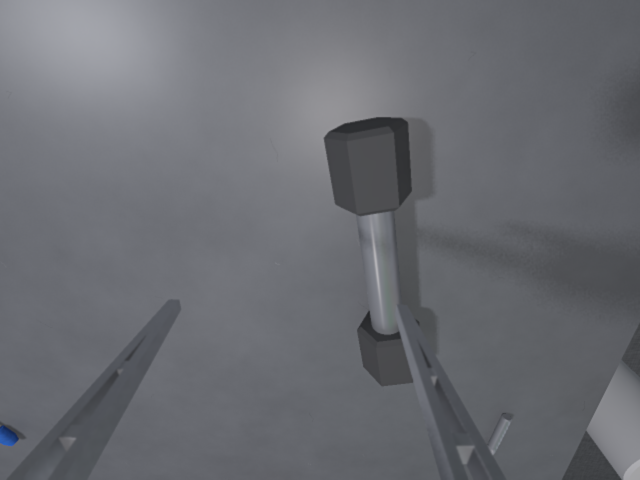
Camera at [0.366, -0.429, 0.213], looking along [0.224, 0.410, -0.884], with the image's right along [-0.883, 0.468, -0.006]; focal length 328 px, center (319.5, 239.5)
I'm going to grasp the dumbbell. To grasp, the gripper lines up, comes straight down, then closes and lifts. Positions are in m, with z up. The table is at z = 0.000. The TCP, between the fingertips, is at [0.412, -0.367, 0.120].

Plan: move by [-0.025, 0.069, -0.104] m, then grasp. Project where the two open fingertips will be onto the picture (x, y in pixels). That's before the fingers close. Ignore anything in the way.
[327, 266] and [436, 268]

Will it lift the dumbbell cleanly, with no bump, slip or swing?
Yes.
